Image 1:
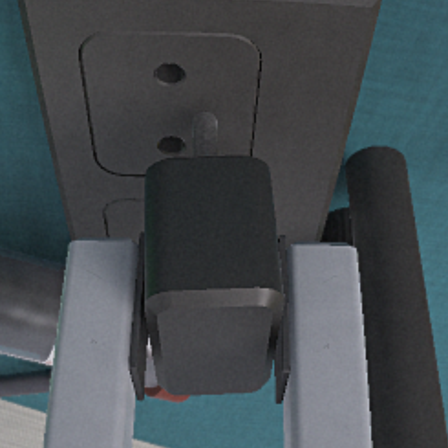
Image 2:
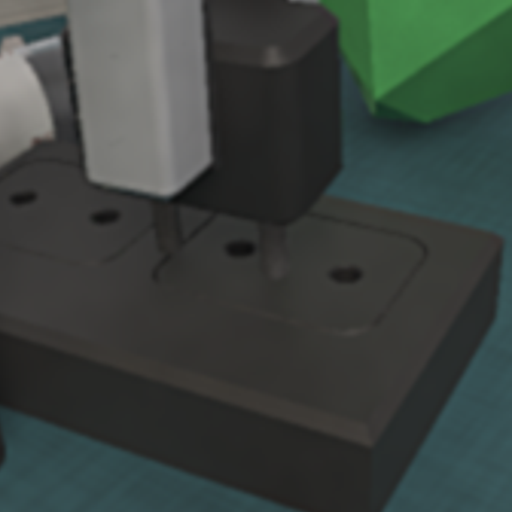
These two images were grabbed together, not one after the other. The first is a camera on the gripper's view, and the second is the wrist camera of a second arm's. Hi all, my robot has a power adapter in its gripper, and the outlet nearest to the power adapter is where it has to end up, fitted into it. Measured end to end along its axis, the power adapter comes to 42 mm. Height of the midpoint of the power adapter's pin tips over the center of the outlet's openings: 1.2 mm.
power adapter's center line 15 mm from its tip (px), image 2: (213, 180)
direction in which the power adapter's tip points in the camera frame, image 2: [0.05, 0.76, 0.64]
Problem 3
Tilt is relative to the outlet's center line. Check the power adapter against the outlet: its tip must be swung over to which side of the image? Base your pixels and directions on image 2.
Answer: Left
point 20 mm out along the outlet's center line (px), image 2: (289, 149)
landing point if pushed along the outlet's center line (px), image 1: (204, 146)
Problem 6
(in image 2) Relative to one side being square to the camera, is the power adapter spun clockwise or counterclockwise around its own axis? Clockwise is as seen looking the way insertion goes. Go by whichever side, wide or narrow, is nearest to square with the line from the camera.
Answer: clockwise
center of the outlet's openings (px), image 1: (170, 112)
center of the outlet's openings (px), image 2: (291, 261)
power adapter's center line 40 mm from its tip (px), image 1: (213, 342)
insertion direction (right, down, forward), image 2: [0.03, 0.80, 0.60]
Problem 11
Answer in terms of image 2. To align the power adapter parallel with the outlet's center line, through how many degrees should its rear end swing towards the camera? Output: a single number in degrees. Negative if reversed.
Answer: -3
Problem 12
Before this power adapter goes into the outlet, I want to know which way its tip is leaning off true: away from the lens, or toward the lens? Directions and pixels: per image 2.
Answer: Away from the lens
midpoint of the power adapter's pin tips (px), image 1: (204, 151)
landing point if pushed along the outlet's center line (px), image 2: (222, 267)
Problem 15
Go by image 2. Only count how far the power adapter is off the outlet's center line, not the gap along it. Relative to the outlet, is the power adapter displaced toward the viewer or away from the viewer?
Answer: Toward the viewer
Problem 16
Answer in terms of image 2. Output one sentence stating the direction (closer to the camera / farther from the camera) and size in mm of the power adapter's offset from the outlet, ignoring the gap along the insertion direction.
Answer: The power adapter is 1 mm closer to the camera.
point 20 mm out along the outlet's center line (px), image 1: (164, 200)
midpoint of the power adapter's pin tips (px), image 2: (221, 260)
